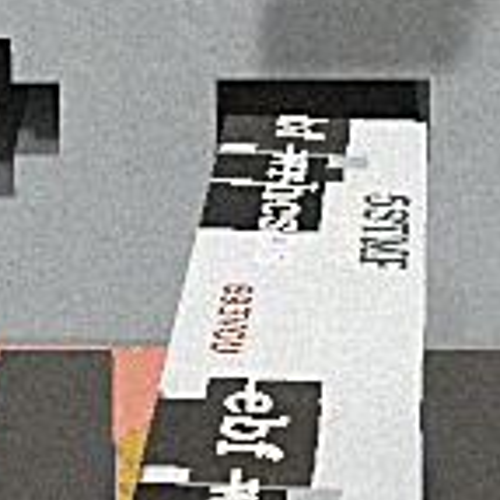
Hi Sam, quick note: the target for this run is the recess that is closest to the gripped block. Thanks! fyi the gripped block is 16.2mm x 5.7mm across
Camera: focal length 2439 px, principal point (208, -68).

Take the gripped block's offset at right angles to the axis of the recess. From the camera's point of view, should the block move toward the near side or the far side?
Toward the far side.
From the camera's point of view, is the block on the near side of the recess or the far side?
The near side.
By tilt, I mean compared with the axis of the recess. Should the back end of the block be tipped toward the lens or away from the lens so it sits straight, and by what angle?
Away from the lens, 2°
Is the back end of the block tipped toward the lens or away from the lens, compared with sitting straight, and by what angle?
Toward the lens, 2°
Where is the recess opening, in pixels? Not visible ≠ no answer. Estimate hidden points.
(322, 120)
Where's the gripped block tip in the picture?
(326, 149)
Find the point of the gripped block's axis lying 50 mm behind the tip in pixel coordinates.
(289, 439)
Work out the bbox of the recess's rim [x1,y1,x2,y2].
[215, 77, 430, 163]
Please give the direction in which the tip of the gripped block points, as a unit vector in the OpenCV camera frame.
[0.09, -0.27, 0.96]
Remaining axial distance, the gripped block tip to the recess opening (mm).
8.9 mm
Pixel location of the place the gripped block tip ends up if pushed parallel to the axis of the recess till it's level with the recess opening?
(323, 108)
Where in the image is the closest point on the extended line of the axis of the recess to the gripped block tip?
(325, 161)
